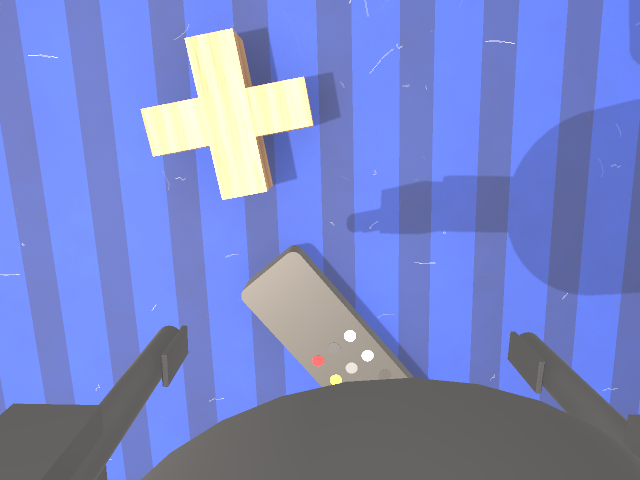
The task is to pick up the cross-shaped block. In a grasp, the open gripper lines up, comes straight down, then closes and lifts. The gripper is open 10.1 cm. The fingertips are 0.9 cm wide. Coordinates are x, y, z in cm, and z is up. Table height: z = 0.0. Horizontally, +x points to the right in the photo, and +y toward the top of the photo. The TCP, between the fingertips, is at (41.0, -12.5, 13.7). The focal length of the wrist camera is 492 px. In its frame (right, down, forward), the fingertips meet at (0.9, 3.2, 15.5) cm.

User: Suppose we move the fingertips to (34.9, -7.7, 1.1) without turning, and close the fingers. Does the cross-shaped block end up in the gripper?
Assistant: Yes

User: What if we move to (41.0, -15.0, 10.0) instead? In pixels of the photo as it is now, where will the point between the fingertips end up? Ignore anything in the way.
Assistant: (342, 361)

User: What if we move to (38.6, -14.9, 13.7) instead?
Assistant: (274, 410)
